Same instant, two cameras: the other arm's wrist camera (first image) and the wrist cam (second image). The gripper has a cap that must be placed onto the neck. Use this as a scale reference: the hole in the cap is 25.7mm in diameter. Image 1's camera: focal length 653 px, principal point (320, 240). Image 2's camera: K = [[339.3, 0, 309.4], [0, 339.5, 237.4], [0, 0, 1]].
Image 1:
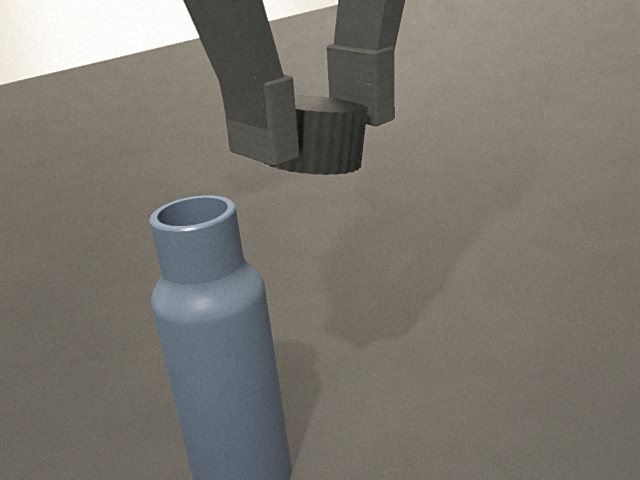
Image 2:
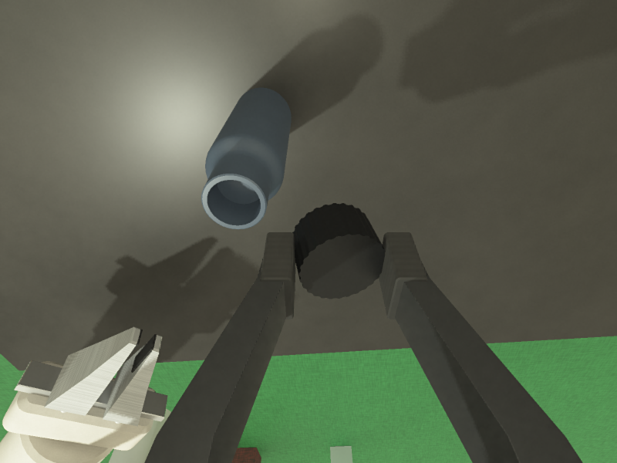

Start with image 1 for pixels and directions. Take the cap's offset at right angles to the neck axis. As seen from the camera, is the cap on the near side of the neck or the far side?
far

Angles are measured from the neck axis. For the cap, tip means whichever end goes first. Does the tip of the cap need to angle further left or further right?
Further right

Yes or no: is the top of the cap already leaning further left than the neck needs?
no

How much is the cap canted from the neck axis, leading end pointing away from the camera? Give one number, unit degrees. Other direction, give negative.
-4.3

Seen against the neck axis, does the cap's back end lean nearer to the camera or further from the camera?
further
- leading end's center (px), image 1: (310, 161)
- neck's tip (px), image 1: (192, 211)
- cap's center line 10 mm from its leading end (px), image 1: (312, 129)
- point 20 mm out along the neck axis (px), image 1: (179, 144)
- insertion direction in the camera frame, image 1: [0.09, 0.90, 0.43]
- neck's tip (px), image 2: (234, 203)
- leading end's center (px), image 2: (331, 236)
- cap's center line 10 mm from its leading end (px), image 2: (337, 254)
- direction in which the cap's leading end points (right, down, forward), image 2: [-0.20, -0.64, 0.75]
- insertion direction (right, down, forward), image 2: [0.00, -0.61, 0.80]
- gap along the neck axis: 5.7 mm
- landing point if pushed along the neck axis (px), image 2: (330, 228)
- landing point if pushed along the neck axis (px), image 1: (312, 178)

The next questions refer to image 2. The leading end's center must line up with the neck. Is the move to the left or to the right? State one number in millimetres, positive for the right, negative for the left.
-38.3

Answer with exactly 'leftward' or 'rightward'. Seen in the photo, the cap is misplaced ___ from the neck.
rightward

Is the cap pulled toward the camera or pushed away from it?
pushed

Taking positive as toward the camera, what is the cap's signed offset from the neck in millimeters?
-6.1 mm
